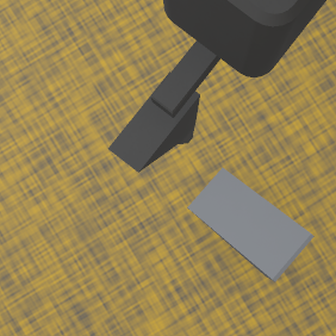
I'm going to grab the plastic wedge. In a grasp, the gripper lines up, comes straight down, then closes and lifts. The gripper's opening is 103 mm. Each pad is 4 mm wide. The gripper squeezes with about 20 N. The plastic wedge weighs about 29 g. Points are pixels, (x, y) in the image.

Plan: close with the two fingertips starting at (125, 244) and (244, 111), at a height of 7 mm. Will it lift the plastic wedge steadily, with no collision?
No.
